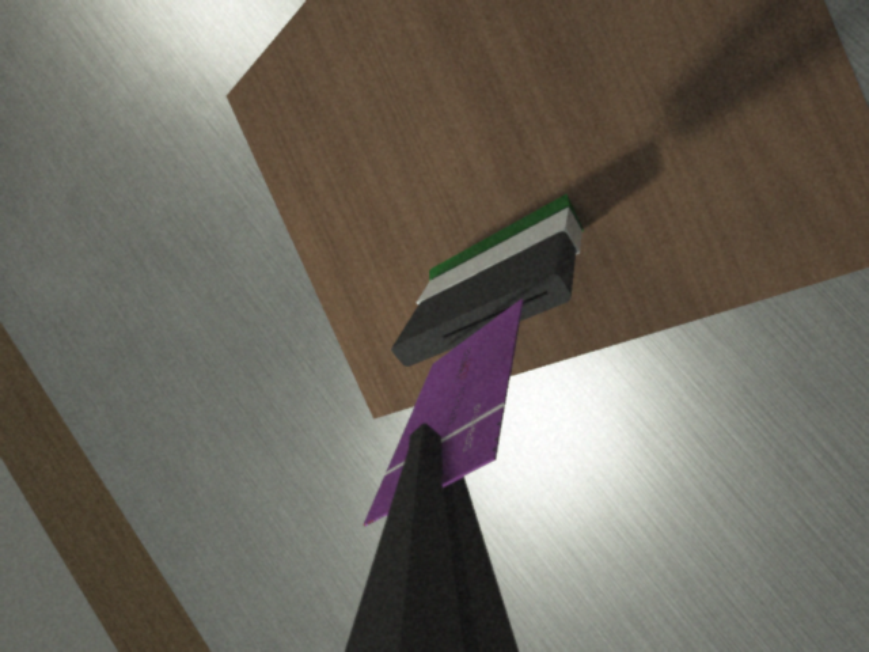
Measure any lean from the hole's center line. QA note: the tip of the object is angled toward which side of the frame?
Left

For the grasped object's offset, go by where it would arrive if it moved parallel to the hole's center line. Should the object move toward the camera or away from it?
toward

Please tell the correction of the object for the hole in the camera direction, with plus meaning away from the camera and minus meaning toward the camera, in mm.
-5.5 mm

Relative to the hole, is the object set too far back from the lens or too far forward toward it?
Too far back from the lens, 5.5 mm.

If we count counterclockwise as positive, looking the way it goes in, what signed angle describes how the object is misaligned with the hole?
11°

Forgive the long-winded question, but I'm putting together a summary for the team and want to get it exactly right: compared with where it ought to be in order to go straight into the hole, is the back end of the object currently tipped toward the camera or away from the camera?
Toward

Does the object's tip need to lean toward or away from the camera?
It needs to lean toward the camera.

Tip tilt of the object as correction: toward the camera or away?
As correction, the tip should be tilted 5° toward the camera.

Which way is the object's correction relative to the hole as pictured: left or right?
Right
